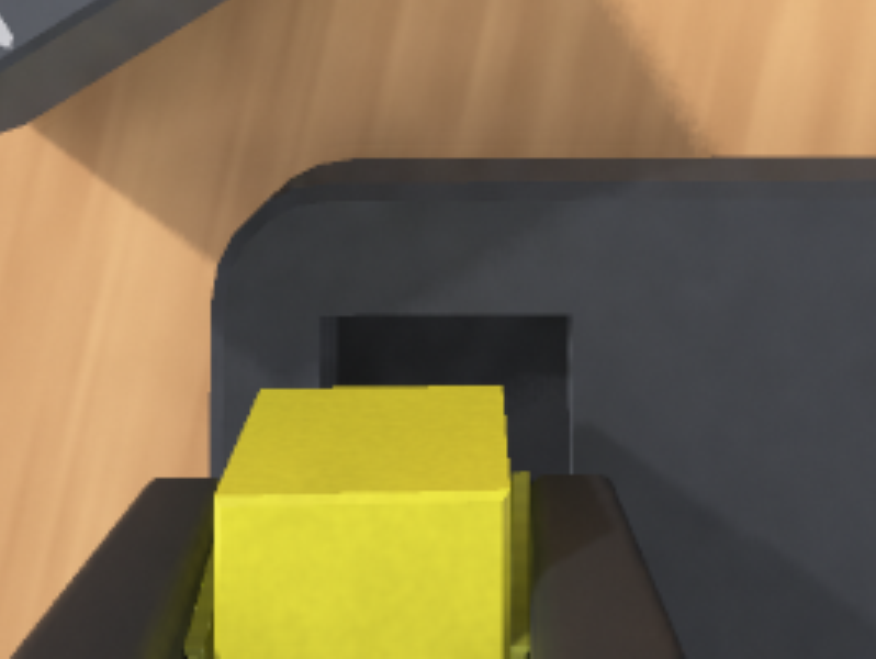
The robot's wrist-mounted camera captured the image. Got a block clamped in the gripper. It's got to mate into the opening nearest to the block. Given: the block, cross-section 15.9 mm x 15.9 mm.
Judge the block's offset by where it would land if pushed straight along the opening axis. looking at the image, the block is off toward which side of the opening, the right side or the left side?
the left side

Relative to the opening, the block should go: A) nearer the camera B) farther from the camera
A

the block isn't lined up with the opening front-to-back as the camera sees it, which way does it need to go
forward, toward the camera

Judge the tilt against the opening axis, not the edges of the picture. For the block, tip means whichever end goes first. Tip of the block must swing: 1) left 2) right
2

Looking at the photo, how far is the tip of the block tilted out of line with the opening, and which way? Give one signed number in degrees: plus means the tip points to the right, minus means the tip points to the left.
-2°
